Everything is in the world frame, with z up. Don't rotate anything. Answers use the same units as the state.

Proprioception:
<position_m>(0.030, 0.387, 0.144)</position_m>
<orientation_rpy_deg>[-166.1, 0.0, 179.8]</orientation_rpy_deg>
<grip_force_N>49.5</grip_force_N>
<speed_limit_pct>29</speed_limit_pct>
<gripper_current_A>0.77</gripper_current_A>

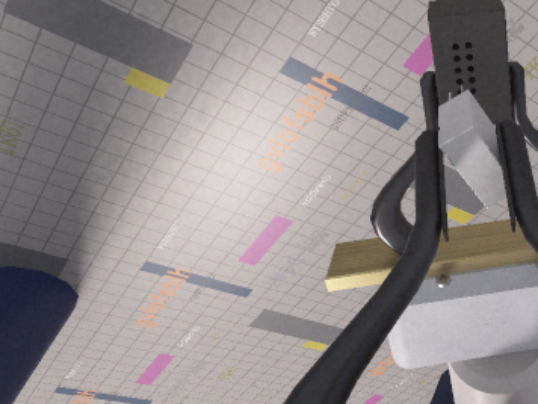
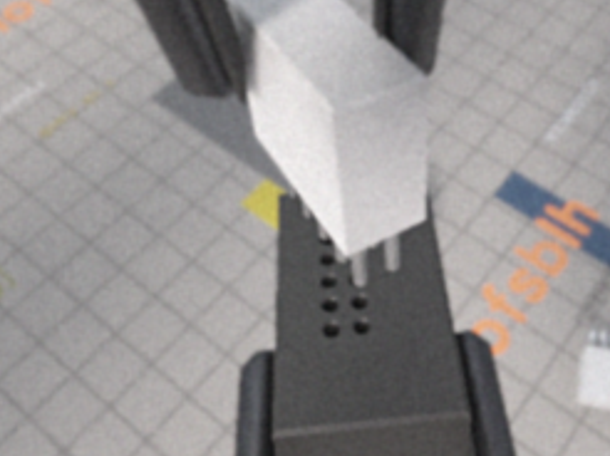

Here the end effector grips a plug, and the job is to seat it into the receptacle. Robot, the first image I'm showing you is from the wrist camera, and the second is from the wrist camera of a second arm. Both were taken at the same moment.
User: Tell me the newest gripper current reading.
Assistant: 0.77 A
